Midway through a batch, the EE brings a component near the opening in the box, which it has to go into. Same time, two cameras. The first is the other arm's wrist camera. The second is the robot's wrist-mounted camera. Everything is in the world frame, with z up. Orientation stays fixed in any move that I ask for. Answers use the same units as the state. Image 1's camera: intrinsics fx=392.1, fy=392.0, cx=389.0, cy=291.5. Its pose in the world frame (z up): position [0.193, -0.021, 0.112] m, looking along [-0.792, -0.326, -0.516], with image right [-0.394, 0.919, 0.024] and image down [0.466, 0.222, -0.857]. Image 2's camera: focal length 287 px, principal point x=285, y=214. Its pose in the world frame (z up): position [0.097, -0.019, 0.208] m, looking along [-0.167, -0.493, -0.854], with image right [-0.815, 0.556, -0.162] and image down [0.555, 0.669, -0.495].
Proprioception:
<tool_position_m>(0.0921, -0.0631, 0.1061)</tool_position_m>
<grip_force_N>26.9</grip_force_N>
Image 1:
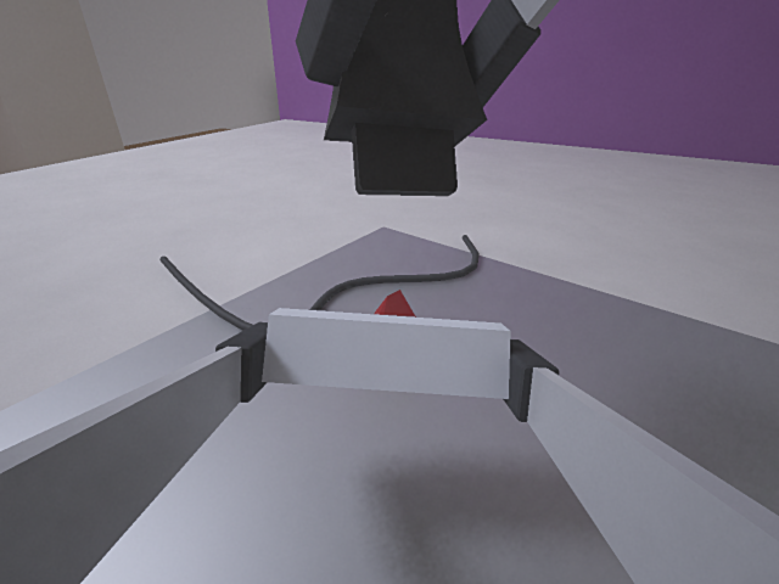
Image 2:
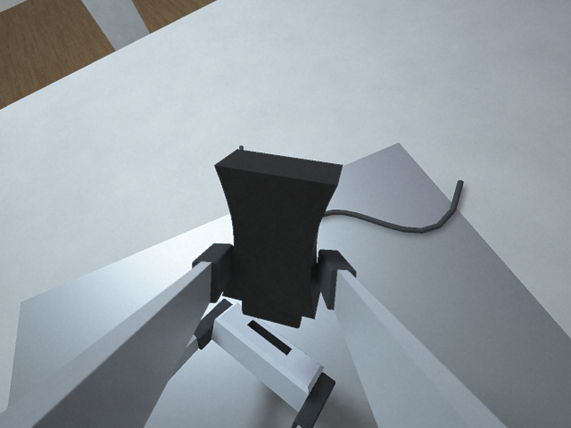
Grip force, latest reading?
26.9 N
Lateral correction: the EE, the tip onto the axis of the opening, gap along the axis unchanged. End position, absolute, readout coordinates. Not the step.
(0.0834, -0.0704, 0.0978)
